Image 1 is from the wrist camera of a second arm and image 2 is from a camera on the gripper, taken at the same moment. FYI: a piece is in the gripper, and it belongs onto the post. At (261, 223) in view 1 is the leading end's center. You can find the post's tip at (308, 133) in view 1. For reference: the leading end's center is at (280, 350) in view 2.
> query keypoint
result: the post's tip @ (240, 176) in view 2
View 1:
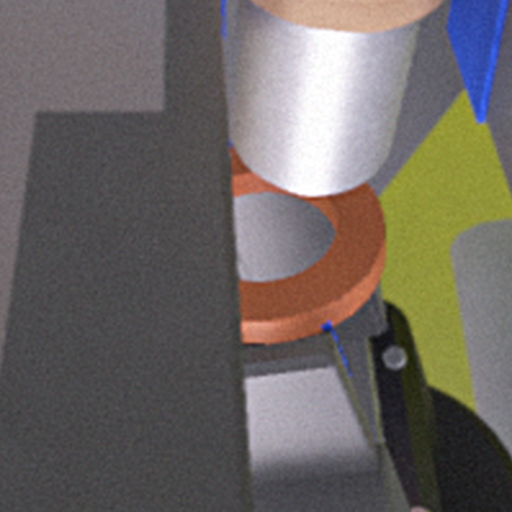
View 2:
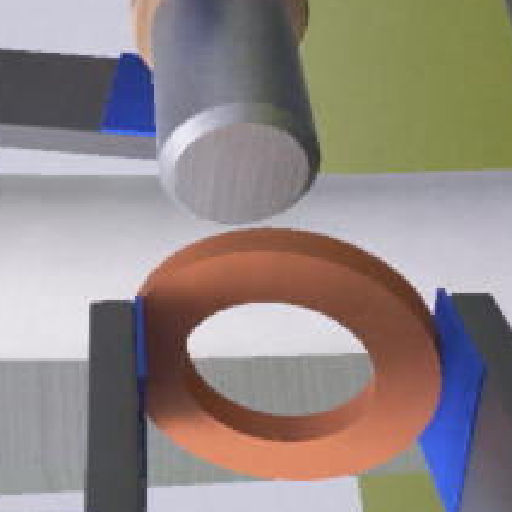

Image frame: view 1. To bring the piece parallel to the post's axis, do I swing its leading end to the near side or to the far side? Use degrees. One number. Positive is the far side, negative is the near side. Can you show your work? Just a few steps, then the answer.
Leading end at (261, 223)
10 mm back along its center line: (265, 267)
If it were straight, that would be at (257, 255)
The difference has a component of 10.7 px to the near side
At about 5.28 px/mm, that's 10.7 / 5.28 = 2.0 mm
Its rear end leans asin(2.0 / 10) = 12° that way, so its leading end points to the far side
Answer: -12
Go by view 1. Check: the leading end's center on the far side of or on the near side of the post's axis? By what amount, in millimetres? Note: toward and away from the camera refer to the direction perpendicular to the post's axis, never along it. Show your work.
View 1: leading end at (261, 223), post at (308, 133)
View 2: leading end at (280, 350), post at (240, 176)
Let g be the gap along the axis, d the offset away from view 1's camera, and s the offset to the right in view 1
s ≈ -5.3 mm
In view 1 it looks 15.8 mm out along the axis: 0.6 g - 0.8 d - 0.02 s = 15.8
In view 2 it looks 2.1 mm across the axis (right is positive): 1.0 d - 0.02 s = 2.1
Solving: g = 28.8 mm, d = 2.0 mm
Answer: Far side, 2.0 mm
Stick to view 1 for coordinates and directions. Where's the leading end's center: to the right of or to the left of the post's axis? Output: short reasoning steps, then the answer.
Leading end at (261, 223), post at (308, 133)
Gap along the axis ≈ 28.5 mm
Pushed straight on, it lands at (273, 116)
Its miss has a component of 36.4 px left
Scale that way ≈ 6.9 px/mm
Offset = 36.4 / 6.9 = 5.3 mm
Answer: Left
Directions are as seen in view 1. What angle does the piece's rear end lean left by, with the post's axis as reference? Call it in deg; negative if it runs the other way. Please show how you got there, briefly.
Leading end at (261, 223)
10 mm back along its center line: (265, 267)
If it were straight, that would be at (257, 255)
The difference has a component of 9.7 px right
At about 5.98 px/mm, that's 9.7 / 5.98 = 1.6 mm
Its rear end leans asin(1.6 / 10) = 9° that way, so its leading end points left
Answer: -9
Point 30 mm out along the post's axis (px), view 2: (261, 335)
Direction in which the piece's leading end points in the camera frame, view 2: [0.23, -0.64, 0.73]
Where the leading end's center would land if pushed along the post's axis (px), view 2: (258, 199)
